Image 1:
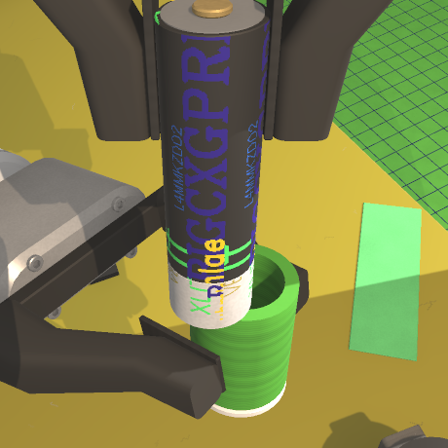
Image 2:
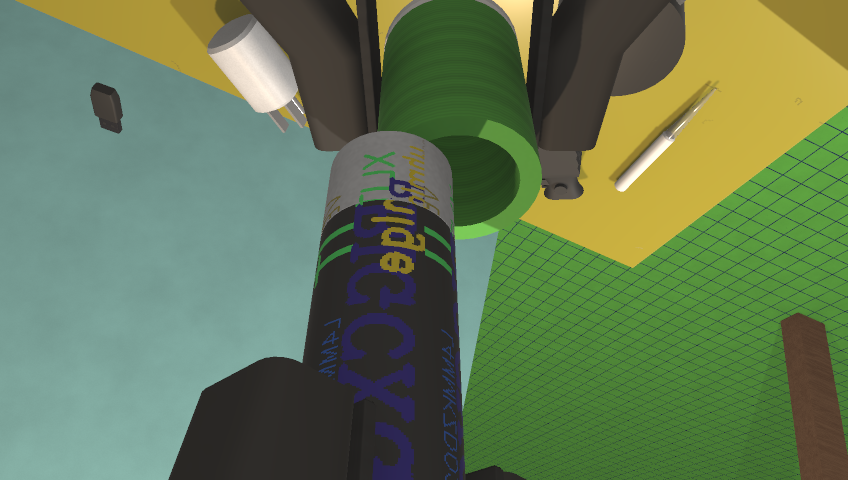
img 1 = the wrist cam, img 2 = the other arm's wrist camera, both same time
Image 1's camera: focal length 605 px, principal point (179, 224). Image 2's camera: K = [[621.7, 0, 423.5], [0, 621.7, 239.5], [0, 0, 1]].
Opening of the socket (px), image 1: (243, 279)
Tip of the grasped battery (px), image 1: (210, 299)
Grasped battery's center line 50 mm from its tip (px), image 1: (211, 98)
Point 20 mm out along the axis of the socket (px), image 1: (247, 211)
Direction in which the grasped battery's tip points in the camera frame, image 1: [0.03, 0.77, 0.63]
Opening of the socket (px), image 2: (457, 184)
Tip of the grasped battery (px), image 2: (391, 177)
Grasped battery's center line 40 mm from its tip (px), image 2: (378, 427)
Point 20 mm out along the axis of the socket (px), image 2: (463, 288)
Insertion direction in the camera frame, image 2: [0.00, -0.75, 0.66]
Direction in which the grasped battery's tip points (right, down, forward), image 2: [0.00, -0.75, 0.66]
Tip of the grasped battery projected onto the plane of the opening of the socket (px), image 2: (391, 176)
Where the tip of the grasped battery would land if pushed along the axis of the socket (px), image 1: (210, 299)
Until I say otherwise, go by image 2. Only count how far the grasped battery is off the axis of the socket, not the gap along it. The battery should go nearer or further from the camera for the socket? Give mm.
Further, 2 mm.
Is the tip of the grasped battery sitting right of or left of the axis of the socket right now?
Left
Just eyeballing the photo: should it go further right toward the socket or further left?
It should go further right.
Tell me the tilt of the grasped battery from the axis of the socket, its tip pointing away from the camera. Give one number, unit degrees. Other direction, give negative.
0
